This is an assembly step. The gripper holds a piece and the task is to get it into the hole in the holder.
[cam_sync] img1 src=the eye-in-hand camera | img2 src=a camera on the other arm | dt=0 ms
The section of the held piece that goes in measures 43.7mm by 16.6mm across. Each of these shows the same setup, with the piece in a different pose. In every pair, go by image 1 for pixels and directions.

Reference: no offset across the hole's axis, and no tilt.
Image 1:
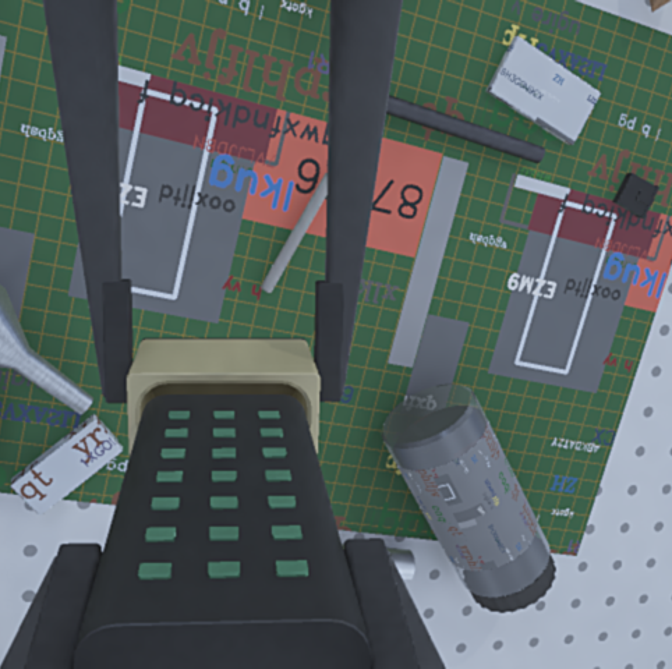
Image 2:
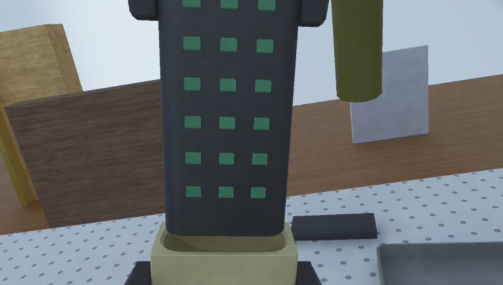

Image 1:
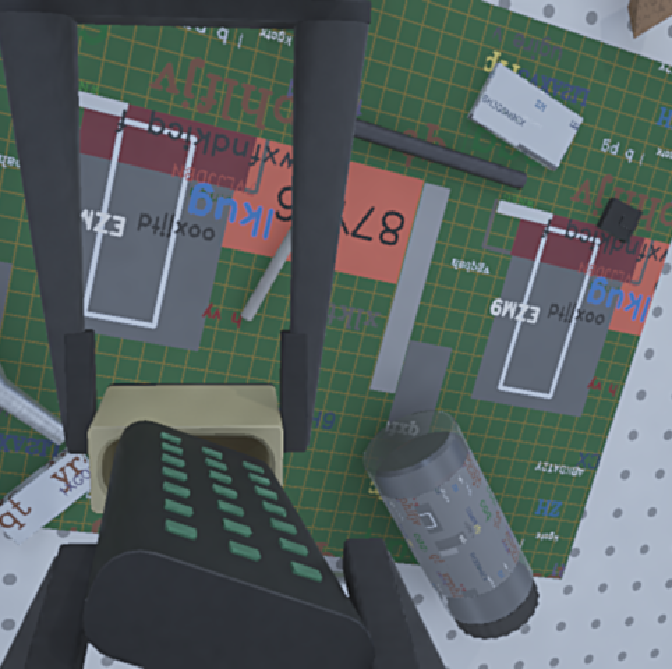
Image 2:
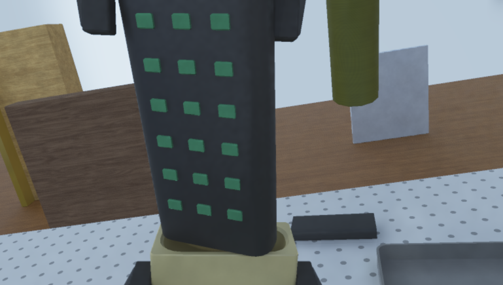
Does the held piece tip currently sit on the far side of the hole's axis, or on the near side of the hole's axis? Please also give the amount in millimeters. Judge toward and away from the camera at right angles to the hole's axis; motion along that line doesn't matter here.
1.5 mm to the near side
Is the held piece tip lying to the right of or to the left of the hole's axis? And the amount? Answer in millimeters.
2.4 mm right
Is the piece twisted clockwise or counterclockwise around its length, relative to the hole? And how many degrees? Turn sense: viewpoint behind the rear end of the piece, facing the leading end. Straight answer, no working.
22 degrees clockwise
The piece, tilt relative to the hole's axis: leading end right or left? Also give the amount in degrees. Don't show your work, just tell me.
4 degrees left
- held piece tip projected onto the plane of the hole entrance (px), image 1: (196, 465)
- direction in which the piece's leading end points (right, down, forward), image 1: [-0.16, -0.08, 0.98]
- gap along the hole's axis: 1.9 mm

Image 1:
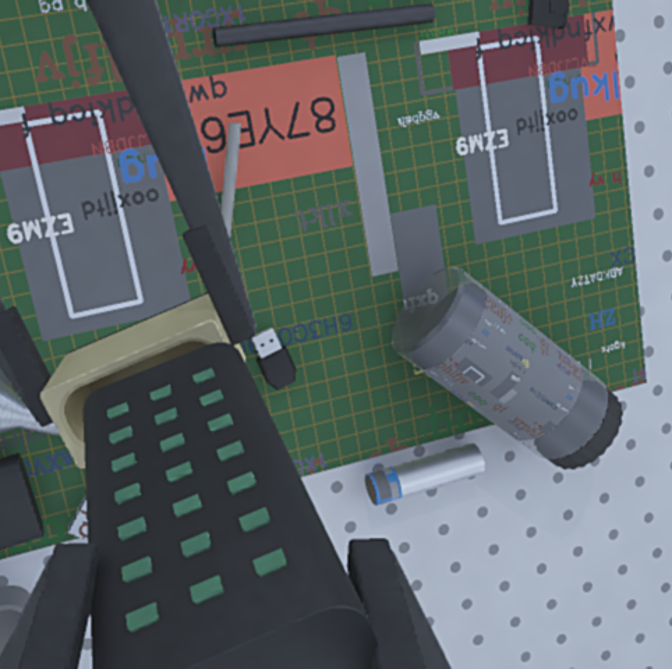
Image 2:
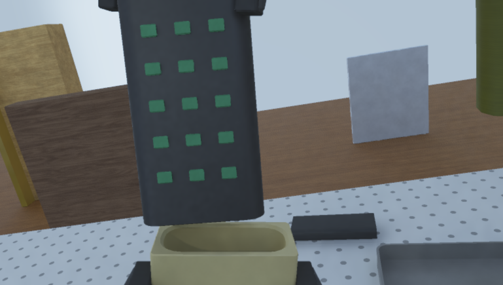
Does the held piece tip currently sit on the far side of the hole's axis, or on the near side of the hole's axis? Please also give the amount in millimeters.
5.6 mm to the near side
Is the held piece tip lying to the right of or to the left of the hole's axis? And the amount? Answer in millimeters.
5.2 mm right
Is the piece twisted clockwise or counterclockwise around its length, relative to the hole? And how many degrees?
4 degrees clockwise
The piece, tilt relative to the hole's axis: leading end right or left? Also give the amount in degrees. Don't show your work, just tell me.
11 degrees left
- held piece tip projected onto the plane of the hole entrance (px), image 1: (168, 381)
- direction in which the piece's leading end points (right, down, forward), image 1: [-0.23, -0.37, 0.90]
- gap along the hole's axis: 9.1 mm
